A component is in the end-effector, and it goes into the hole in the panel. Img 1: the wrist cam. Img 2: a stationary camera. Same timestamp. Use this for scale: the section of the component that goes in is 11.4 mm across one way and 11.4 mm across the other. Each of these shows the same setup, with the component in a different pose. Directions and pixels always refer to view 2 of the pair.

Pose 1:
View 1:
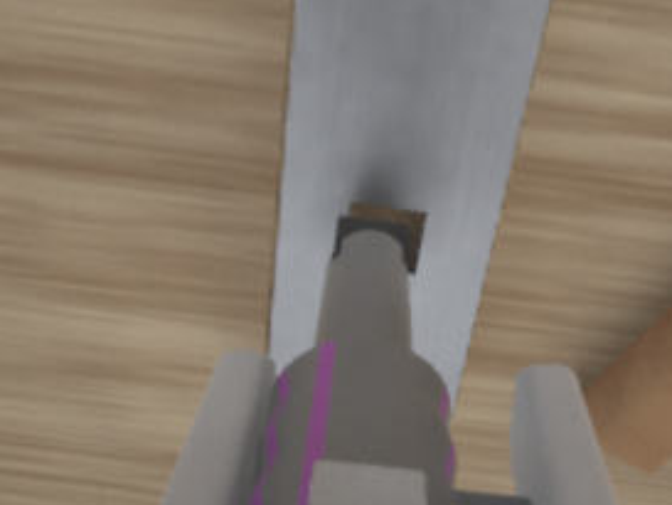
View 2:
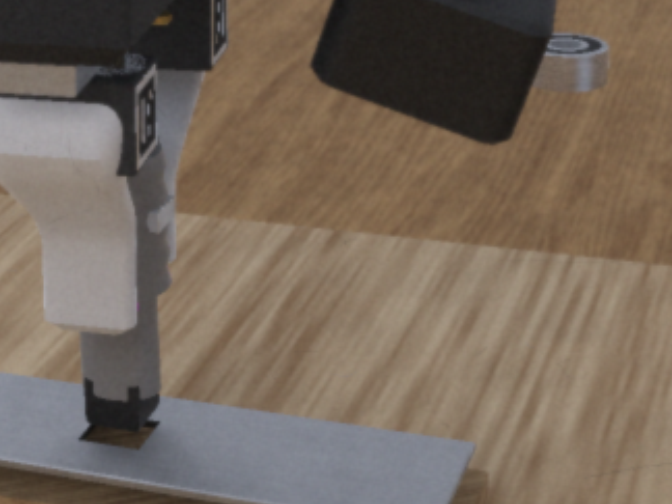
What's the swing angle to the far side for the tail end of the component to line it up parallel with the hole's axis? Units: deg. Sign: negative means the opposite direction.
2.2

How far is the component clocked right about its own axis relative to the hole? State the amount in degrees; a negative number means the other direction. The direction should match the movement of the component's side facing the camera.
-1.3

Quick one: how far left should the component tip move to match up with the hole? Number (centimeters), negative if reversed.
0.08

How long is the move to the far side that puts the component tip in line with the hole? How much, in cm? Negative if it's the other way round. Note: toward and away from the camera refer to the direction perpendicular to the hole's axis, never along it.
-0.22

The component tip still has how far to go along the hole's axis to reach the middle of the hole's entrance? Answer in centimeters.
0.19 cm

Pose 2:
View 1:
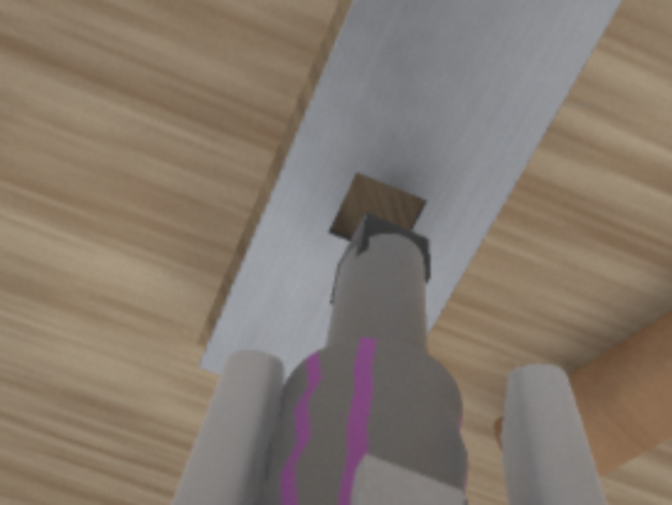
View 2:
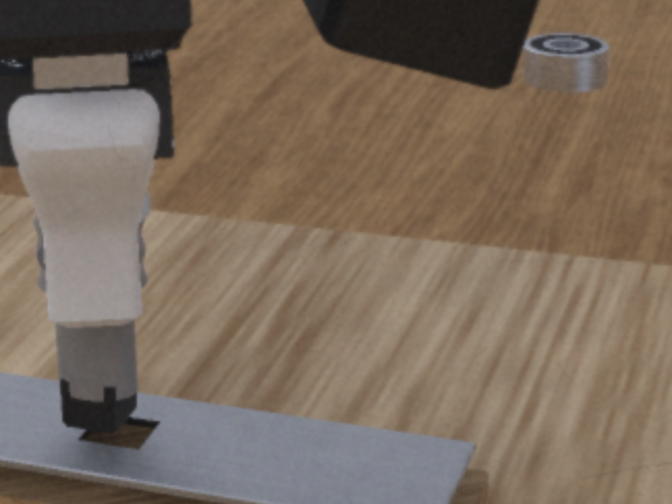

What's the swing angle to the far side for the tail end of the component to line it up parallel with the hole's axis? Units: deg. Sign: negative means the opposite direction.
-0.4

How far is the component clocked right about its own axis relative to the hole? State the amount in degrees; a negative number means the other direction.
-1.8

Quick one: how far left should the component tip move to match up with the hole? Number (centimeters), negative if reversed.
-0.37

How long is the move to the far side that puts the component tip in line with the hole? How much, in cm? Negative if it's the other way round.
0.13

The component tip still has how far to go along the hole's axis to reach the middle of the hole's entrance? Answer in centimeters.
0.31 cm

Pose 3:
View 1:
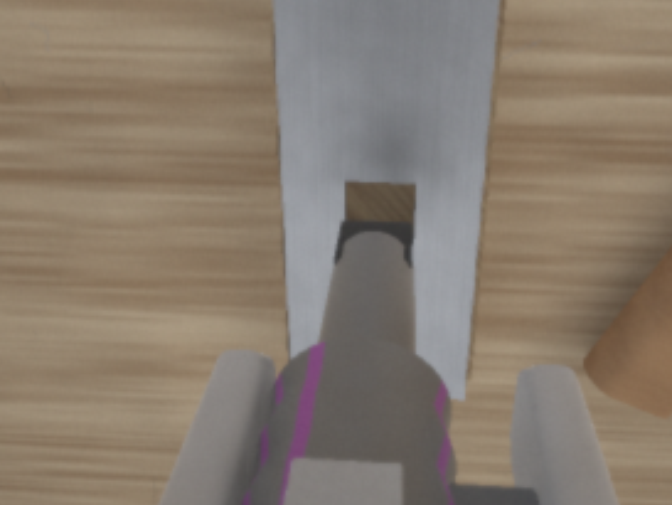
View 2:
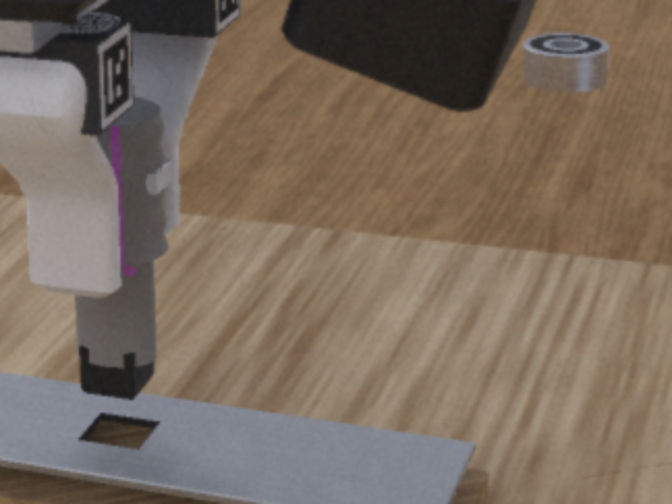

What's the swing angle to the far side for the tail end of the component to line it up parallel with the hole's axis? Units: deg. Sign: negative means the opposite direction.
0.0

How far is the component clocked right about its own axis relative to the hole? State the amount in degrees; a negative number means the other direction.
0.0

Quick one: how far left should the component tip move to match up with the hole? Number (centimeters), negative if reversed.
0.00

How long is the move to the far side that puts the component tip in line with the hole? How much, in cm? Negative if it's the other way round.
0.00

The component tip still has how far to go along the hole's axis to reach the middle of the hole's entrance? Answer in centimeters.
0.96 cm
